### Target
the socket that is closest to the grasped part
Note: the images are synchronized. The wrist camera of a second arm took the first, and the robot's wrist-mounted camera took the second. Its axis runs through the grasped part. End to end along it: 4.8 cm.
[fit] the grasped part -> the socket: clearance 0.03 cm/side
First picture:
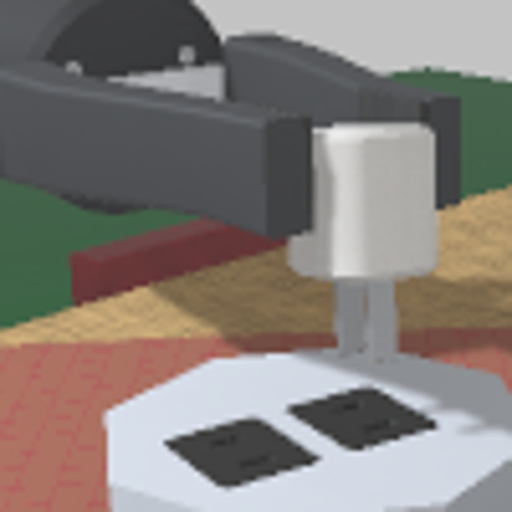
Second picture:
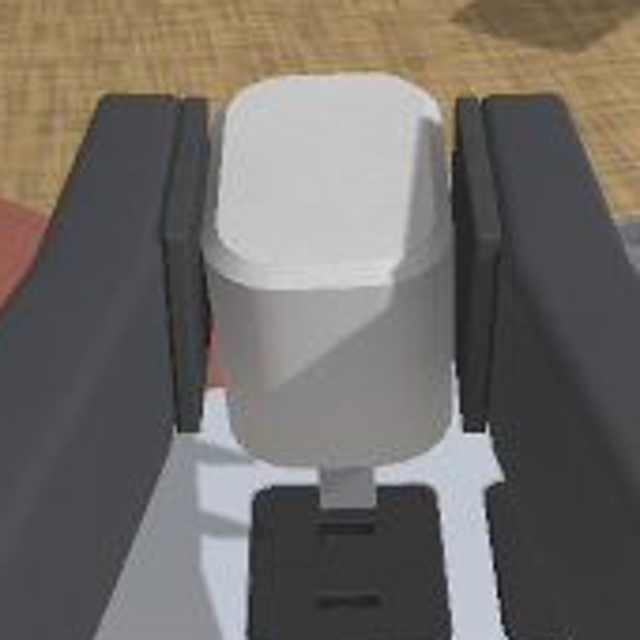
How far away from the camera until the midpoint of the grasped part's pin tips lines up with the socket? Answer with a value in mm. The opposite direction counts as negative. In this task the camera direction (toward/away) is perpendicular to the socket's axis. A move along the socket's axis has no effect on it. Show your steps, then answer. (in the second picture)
The second picture: lower end at [348, 463], socket at [346, 562]
The first picture: lower end at [367, 357], socket at [361, 416]
Let g be the gap along the axis, d the offset away from the second picture's camera, and s the offset to the right in the second picture
s ≈ 0.1 mm
In the second picture it looks 12.1 mm out along the axis: 0.68 g + 0.73 d = 12.1
In the first picture it looks 12.2 mm out along the axis: 0.92 g - 0.33 d - 0.19 s = 12.2
Solving: g = 14.4 mm, d = 3.2 mm
Answer: -3.2
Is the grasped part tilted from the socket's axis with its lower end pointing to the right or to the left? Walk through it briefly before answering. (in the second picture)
Lower end at [348, 463]
30 mm back along its center line: [334, 289]
If it were straight, that would be at [349, 260]
The difference has a component of 14.4 px to the left
At about 9.5 px/mm, that's 14.4 / 9.5 = 1.5 mm
Its rear end leans asin(1.5 / 30) = 3° that way, so its lower end points to the right
Answer: right
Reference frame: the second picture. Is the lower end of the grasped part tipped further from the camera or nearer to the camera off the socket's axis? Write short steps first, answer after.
Lower end at [348, 463]
30 mm back along its center line: [334, 289]
If it were straight, that would be at [349, 260]
The difference has a component of 25.5 px nearer to the camera
At about 5.41 px/mm, that's 25.5 / 5.41 = 4.7 mm
Its rear end leans asin(4.7 / 30) = 9° that way, so its lower end points further from the camera
Answer: further
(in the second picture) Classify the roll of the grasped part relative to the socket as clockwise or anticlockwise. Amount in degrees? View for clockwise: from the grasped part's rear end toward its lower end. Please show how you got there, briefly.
Across its lower end, its midline runs from [321, 464] to [375, 462]
Matched to the socket, that would run from [321, 464] to [375, 461]
So it's rolled about 1° clockwise
Answer: clockwise, 1 deg
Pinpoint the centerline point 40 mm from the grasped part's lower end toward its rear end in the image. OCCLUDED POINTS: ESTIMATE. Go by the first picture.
[358, 165]
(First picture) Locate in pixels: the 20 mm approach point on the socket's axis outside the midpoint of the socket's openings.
[359, 328]
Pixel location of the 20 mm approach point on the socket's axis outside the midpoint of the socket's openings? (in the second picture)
[347, 446]
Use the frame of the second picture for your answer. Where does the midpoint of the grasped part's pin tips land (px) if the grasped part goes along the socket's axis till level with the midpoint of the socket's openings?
[347, 544]
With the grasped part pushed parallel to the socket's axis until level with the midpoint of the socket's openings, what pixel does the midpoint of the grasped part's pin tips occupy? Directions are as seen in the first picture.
[369, 421]
